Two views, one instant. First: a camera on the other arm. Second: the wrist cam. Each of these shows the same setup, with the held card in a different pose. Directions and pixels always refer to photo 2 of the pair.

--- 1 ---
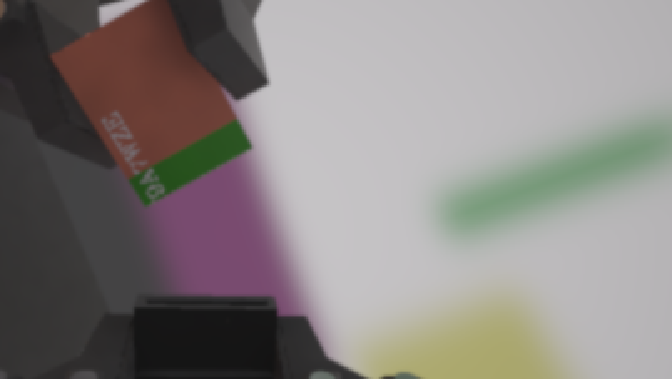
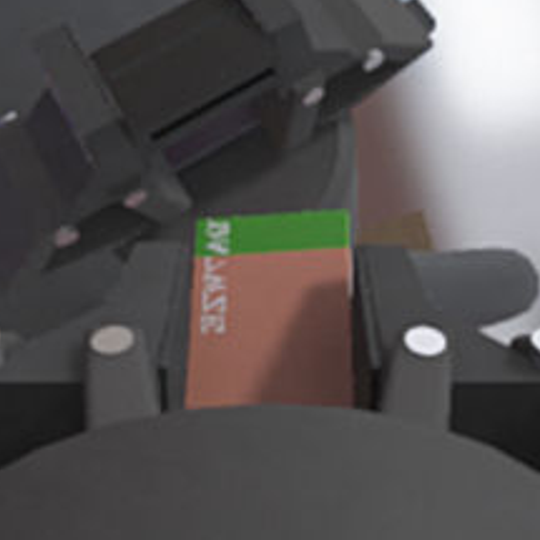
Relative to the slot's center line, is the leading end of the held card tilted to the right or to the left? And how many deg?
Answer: 31° right

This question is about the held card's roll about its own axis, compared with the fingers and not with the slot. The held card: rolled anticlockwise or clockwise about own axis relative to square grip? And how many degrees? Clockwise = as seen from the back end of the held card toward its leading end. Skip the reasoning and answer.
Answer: 11° anticlockwise

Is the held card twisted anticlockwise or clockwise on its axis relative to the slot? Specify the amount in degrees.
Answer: 1° anticlockwise

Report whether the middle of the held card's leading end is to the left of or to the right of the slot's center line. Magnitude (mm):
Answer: 1.9 mm left
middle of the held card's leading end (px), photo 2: [272, 217]

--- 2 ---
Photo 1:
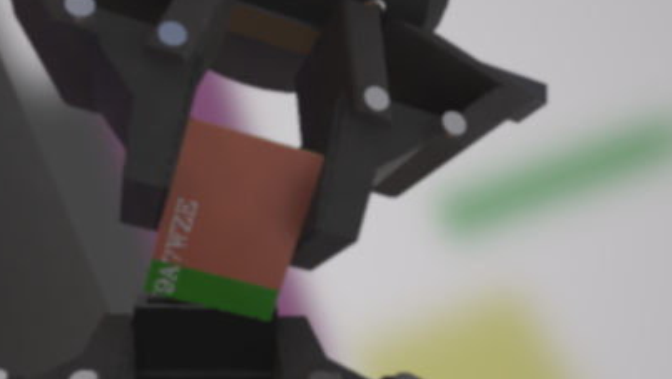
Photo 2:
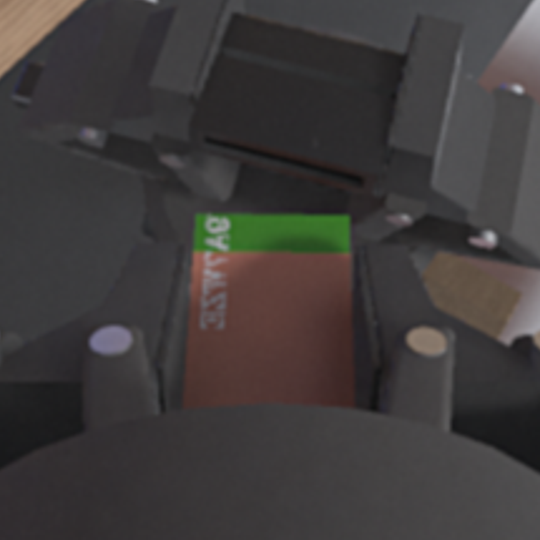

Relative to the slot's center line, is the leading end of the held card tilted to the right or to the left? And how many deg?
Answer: 14° left

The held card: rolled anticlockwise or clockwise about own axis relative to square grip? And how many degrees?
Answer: 0°

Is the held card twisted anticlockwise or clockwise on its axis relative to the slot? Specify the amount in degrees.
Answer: 2° anticlockwise
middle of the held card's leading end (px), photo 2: [272, 217]

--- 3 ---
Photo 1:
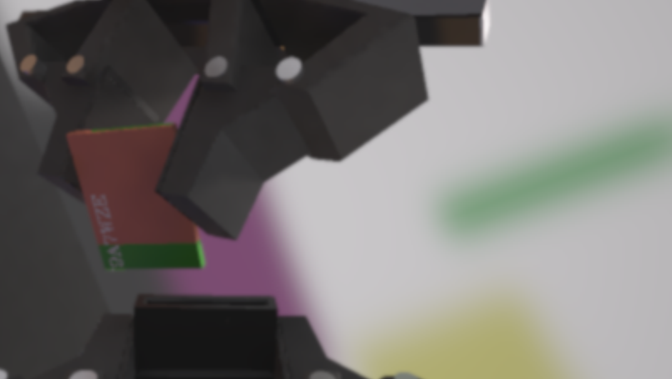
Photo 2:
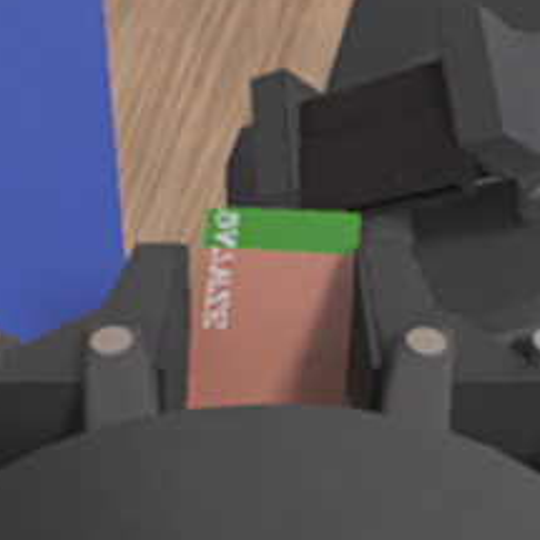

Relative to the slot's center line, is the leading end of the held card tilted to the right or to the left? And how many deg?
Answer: 6° right

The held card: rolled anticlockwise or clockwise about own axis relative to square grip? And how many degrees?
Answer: 14° anticlockwise

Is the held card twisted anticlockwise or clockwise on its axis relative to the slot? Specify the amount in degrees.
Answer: 19° clockwise

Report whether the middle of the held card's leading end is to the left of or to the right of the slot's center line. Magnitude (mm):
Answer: 16.3 mm left
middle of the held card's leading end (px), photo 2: [283, 211]

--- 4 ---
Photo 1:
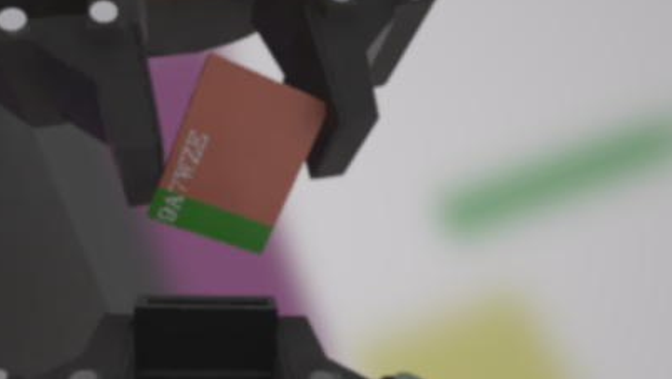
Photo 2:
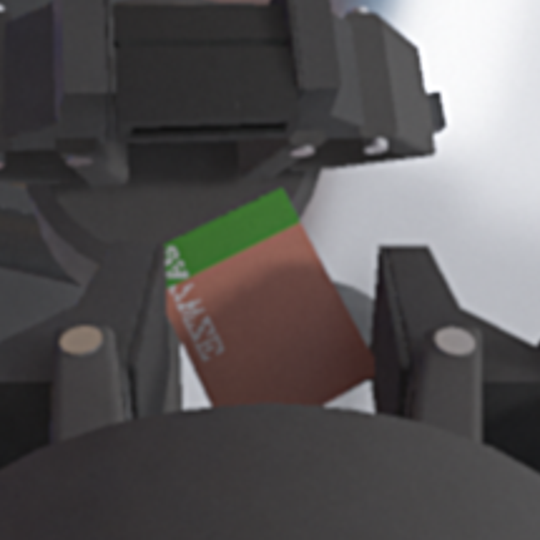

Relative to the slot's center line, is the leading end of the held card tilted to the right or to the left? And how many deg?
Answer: 20° left

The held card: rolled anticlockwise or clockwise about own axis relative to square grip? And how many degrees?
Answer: 2° clockwise

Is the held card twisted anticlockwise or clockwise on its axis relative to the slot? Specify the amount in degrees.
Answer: 9° anticlockwise

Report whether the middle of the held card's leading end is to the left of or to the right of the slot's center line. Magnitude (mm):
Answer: 0.9 mm left
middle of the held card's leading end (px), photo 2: [212, 222]

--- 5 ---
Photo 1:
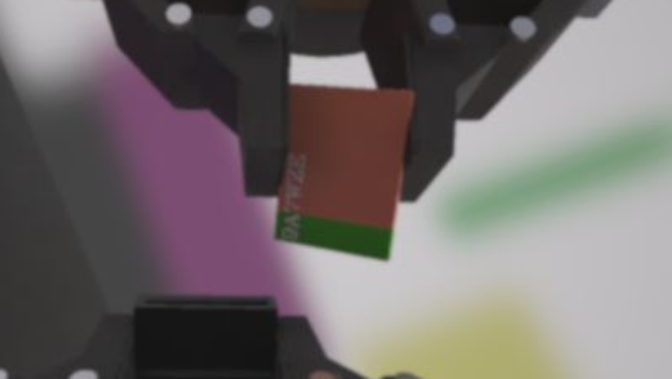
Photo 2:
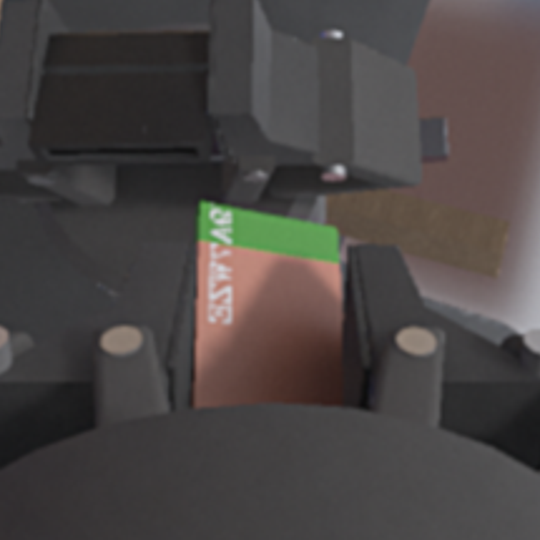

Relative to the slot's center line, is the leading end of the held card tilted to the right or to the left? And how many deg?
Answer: 2° left

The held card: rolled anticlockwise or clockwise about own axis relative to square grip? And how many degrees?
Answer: 26° clockwise

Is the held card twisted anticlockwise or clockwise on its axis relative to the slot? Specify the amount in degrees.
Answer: 30° clockwise

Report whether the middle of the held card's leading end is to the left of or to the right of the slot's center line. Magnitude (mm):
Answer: 24.4 mm right
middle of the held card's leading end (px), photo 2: [268, 217]

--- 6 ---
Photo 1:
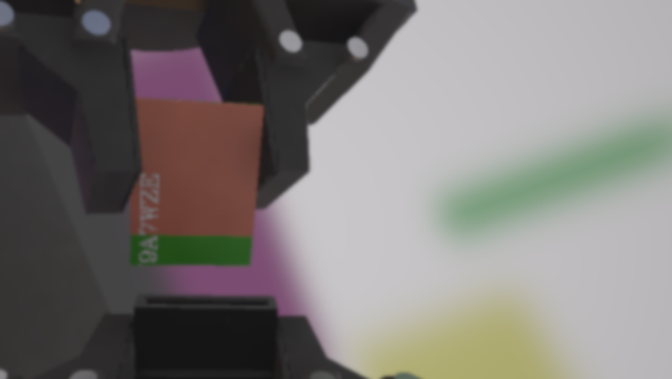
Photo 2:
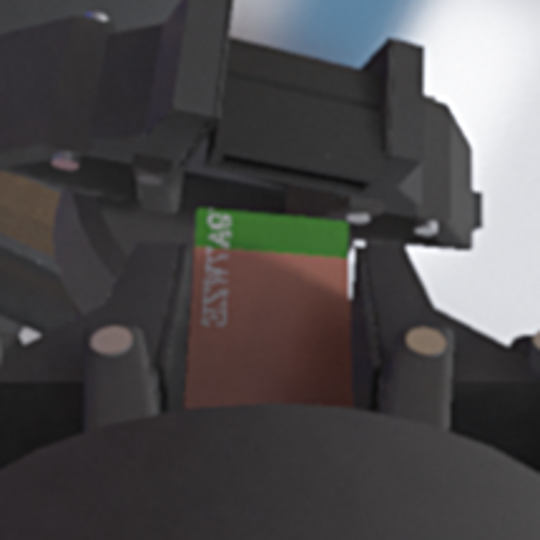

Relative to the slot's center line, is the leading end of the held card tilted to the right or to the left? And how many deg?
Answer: 1° left

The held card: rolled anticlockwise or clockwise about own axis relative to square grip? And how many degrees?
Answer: 10° clockwise

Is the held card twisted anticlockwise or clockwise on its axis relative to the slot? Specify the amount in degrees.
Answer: 8° anticlockwise

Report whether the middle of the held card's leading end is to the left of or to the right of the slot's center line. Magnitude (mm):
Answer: 3.4 mm left
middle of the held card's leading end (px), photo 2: [272, 217]
